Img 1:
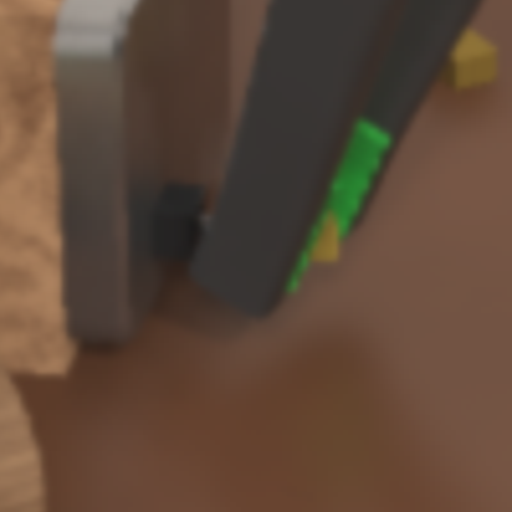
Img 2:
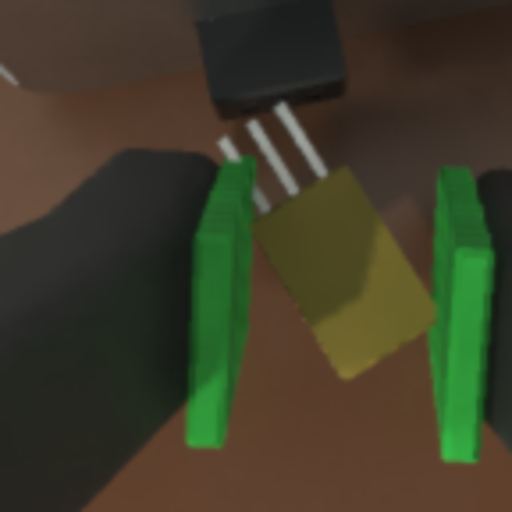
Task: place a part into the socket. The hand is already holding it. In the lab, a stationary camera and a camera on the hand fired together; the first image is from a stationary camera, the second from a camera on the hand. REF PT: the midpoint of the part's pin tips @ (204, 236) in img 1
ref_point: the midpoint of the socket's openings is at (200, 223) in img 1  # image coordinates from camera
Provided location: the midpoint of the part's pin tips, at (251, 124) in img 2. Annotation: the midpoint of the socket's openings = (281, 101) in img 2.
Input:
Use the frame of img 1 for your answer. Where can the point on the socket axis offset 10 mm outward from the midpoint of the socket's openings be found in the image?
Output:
(263, 228)
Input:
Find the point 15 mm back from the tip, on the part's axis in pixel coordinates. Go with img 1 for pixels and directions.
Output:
(299, 231)
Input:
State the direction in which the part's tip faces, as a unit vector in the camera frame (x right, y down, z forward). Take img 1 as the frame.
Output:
[-0.98, 0.04, -0.18]
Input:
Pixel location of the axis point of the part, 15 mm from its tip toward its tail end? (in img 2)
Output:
(355, 290)
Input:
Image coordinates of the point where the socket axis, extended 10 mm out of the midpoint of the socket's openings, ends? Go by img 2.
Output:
(308, 227)
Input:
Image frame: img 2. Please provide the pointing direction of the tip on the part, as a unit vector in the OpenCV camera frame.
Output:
[-0.53, -0.83, 0.18]
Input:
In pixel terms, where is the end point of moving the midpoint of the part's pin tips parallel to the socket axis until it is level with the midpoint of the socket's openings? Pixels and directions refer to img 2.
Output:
(248, 110)
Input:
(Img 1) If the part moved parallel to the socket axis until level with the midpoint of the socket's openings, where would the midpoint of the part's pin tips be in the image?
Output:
(196, 236)
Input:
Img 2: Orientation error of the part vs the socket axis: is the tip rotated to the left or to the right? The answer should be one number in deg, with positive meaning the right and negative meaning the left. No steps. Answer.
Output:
-20
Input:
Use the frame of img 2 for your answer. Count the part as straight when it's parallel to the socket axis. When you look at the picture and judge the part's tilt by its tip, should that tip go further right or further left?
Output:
The tip should go further right.
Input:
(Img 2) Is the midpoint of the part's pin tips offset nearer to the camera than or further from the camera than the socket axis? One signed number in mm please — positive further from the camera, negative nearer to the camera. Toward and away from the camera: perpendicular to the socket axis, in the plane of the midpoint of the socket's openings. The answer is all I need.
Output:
0.9
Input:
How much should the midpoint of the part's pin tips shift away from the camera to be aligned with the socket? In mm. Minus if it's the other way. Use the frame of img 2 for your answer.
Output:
-0.9
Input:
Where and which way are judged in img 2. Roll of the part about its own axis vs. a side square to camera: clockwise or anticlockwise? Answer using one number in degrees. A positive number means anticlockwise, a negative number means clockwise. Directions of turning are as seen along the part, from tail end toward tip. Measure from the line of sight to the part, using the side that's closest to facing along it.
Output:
-3
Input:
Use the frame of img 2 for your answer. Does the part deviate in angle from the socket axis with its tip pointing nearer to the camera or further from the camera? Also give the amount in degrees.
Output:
2° nearer
